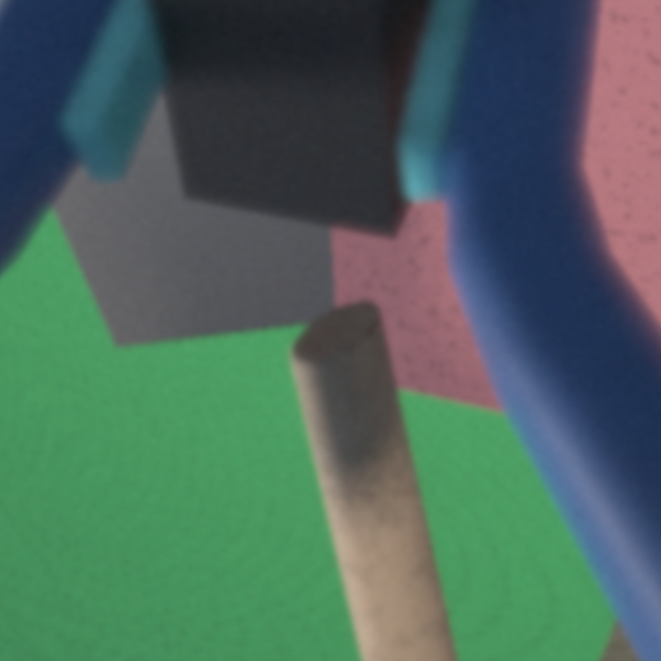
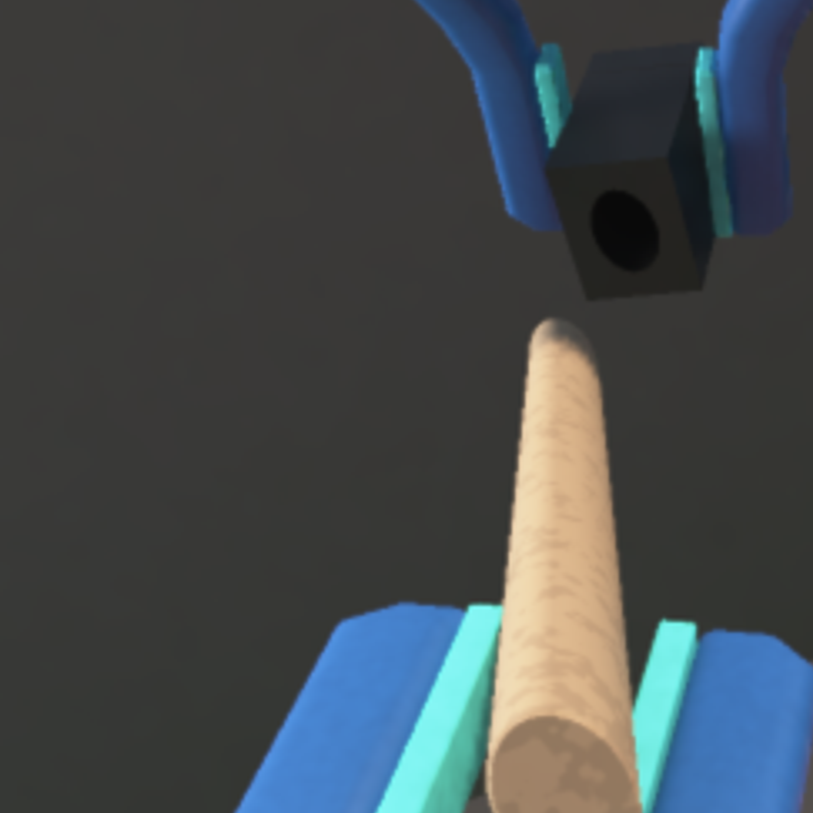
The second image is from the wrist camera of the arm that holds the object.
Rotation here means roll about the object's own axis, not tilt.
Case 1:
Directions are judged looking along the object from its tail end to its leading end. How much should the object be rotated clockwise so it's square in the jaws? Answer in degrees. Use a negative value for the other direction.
20
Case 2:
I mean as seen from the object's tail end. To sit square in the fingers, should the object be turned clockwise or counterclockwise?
clockwise
